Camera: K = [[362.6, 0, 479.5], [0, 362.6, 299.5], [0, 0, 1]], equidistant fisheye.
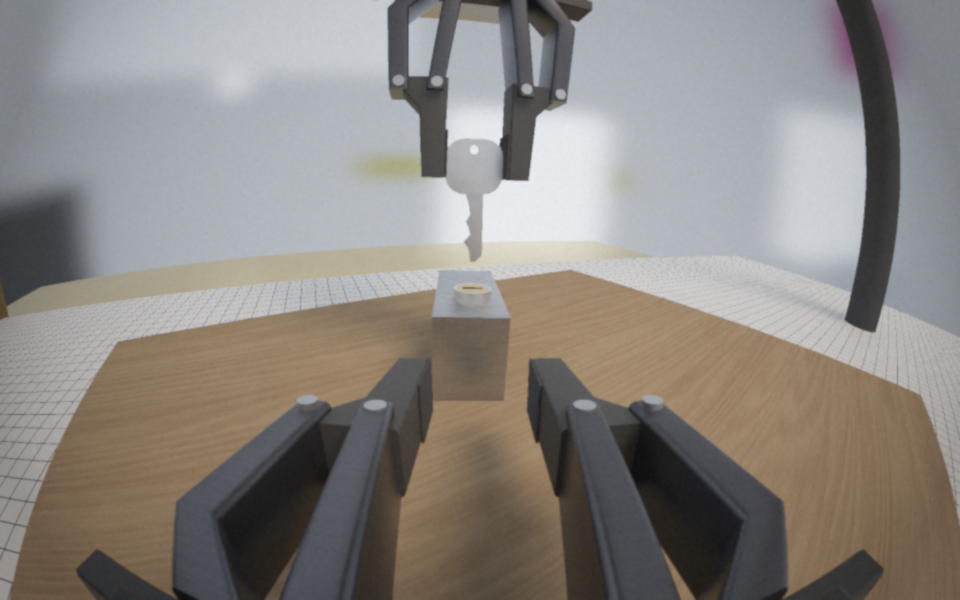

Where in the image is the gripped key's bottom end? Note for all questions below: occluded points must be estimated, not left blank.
[472, 261]
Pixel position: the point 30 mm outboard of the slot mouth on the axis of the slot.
[475, 221]
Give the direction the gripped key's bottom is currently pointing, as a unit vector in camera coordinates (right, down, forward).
[-0.02, 0.94, 0.35]
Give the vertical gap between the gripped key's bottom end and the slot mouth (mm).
11.6 mm
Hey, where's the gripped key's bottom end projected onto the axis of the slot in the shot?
[473, 263]
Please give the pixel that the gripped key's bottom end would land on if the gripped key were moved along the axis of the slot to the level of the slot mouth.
[471, 285]
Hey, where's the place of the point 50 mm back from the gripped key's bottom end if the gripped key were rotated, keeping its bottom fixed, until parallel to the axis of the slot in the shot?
[477, 150]
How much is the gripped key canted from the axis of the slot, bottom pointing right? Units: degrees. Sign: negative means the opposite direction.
1
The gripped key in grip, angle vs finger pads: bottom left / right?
right
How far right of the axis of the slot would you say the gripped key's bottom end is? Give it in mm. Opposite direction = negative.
-0.6
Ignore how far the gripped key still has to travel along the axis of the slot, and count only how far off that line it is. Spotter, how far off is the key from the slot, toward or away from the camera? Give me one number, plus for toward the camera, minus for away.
-4.0 mm
